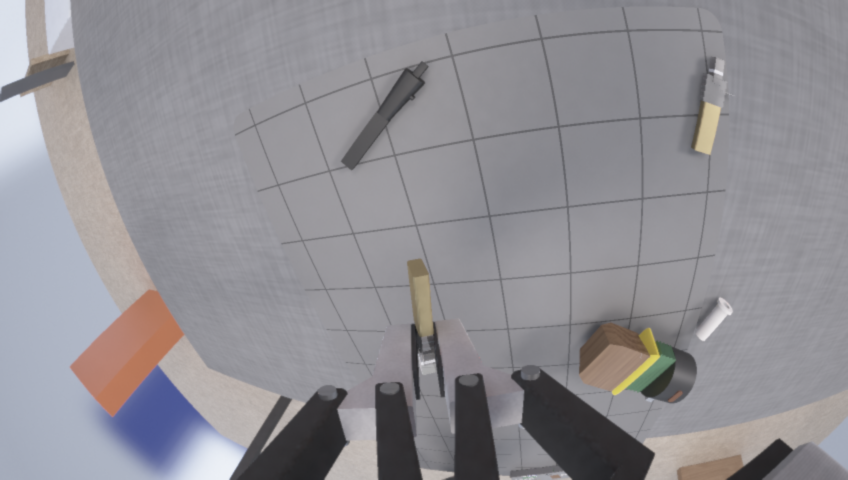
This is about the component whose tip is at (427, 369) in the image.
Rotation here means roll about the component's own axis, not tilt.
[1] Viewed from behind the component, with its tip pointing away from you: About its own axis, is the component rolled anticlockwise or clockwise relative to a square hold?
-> Anticlockwise
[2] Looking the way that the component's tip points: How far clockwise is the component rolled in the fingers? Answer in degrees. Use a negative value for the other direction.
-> -10.0
